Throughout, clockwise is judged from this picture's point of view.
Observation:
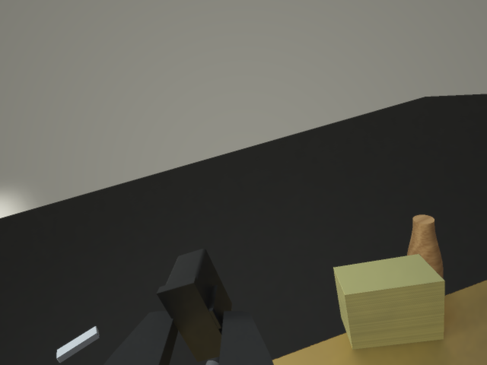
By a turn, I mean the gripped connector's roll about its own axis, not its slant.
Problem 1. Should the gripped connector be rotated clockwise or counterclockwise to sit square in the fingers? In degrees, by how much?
clockwise, 20°
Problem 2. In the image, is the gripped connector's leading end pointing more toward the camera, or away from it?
away
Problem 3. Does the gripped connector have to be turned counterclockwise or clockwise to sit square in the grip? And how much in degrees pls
clockwise, 20°
